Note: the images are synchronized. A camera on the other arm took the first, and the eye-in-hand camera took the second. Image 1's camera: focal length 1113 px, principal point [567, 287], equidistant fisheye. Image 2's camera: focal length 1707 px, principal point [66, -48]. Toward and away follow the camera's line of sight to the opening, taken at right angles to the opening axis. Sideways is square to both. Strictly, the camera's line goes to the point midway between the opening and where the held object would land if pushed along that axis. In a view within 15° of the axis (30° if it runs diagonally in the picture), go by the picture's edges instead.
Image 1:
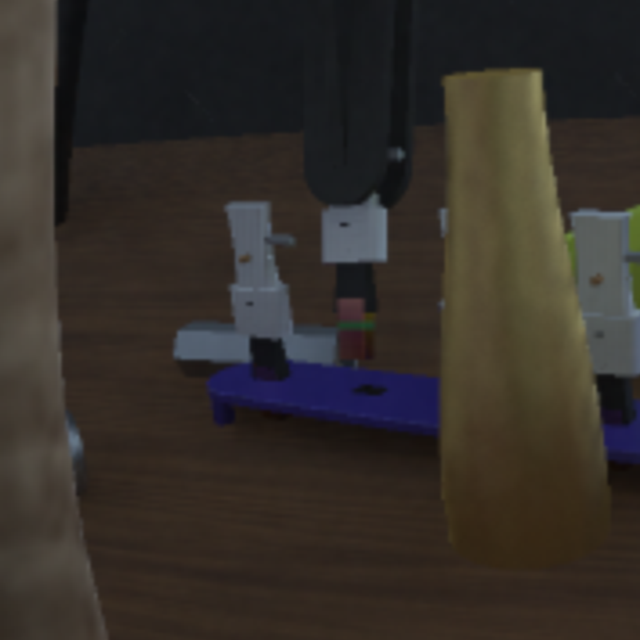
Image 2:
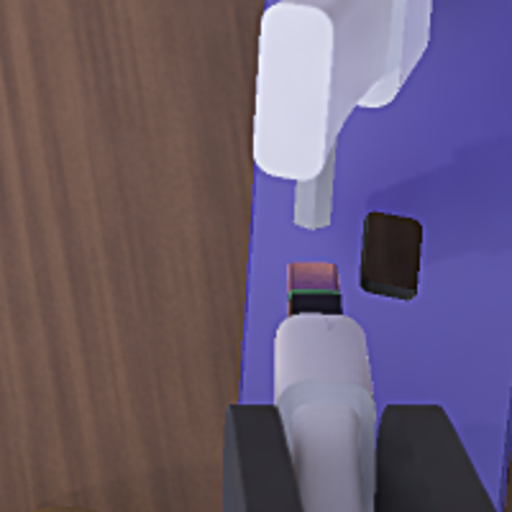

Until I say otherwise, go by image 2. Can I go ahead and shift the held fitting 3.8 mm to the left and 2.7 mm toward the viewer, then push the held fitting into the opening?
Not yet. That move goes the wrong way. Swing the held fitting's back end 12° to the left and 10° away from the viewer, pivoting on its leading end. Turn it 4° clockwise, as seen from its back end. Shift the held fitting 3.8 mm to the right and 2.7 mm toward the viewer. Then guide it straight in.
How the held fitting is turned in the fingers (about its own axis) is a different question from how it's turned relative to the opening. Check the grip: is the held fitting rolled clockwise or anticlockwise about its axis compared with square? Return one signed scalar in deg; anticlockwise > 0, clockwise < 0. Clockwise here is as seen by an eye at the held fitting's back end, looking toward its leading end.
0
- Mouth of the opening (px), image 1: [370, 390]
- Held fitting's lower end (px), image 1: [357, 359]
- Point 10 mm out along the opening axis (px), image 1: [364, 346]
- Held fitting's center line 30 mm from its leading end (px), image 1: [353, 215]
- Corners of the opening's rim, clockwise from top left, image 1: [349, 392], [362, 384], [391, 388], [378, 396]
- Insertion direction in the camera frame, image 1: [0.06, 0.96, 0.26]
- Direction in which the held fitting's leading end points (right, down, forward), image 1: [0.03, 1.00, -0.01]
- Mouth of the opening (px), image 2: [390, 256]
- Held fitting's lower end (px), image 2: [312, 300]
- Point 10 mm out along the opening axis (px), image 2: [365, 305]
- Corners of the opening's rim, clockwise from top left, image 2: [365, 209], [423, 220], [416, 302], [358, 290]
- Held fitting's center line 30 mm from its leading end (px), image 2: [324, 474]
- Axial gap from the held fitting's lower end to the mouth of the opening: 8.7 mm
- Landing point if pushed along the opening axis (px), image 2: [336, 258]
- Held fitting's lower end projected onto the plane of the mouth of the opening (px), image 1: [362, 398]
